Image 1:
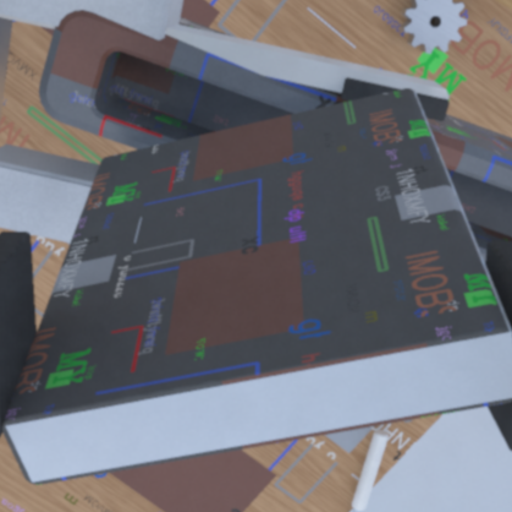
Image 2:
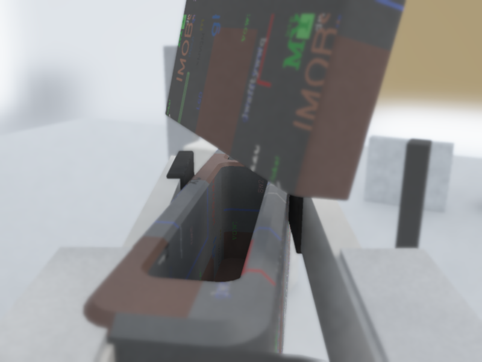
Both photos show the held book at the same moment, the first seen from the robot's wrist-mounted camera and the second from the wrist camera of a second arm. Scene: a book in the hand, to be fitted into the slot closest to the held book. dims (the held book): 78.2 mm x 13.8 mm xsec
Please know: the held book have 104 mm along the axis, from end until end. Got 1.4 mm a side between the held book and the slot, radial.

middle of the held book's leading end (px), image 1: (258, 149)
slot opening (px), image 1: (249, 132)
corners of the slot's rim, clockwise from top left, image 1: (108, 47), (408, 155), (384, 214), (90, 110)
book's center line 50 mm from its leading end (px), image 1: (257, 245)
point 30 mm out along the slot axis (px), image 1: (248, 153)
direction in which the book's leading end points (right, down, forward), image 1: [0.03, -0.52, 0.85]
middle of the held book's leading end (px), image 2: (233, 146)
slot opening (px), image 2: (227, 201)
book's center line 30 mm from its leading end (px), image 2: (260, 22)
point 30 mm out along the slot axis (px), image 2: (228, 79)
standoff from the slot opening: 13.5 mm
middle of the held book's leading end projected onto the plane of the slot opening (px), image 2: (233, 198)
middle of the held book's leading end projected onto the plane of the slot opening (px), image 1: (258, 139)
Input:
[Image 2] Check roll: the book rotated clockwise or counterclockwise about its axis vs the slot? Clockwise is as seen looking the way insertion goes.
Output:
counterclockwise
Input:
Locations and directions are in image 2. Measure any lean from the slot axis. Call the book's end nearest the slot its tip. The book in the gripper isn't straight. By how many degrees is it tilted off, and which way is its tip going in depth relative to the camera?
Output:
2°, tip toward the camera
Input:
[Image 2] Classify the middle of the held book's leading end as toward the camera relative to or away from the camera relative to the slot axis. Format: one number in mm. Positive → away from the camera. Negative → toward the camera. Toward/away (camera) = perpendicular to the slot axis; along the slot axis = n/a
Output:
2.7
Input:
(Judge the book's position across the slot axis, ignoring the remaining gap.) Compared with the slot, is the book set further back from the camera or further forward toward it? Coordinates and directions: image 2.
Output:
Further back
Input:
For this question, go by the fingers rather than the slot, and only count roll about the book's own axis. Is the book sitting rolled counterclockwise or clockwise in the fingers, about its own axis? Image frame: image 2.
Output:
counterclockwise
